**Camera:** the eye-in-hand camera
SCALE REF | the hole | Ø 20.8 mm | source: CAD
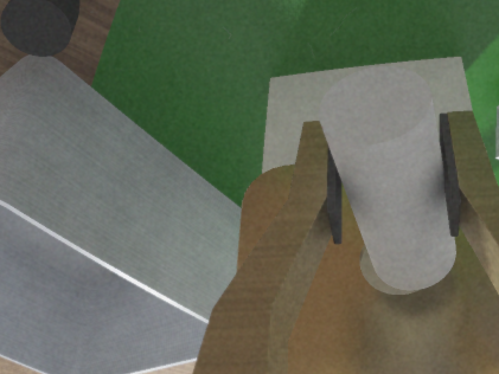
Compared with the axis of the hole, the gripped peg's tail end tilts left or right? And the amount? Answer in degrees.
5° left
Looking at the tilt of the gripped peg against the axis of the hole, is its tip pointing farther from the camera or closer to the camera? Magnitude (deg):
4° closer
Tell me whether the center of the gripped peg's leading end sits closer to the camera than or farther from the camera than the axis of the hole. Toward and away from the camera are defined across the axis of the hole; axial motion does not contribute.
Closer
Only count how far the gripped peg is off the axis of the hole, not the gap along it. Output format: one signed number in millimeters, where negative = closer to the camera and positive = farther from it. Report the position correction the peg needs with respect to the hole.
3
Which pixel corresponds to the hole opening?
(400, 258)
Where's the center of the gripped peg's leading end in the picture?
(413, 253)
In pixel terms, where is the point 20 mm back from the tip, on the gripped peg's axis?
(400, 202)
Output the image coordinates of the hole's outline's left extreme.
(359, 263)
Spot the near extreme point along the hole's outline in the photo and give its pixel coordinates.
(404, 294)
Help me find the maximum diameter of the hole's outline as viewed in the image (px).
81
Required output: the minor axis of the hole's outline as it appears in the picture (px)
70
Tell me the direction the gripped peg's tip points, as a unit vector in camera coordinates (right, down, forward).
[0.17, 0.55, 0.81]
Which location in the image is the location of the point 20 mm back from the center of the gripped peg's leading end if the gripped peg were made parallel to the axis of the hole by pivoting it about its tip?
(408, 206)
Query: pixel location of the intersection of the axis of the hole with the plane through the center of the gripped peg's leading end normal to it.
(397, 243)
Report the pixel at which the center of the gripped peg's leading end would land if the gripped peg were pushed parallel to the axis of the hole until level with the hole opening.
(415, 267)
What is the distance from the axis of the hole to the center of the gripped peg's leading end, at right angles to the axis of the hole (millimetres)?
5
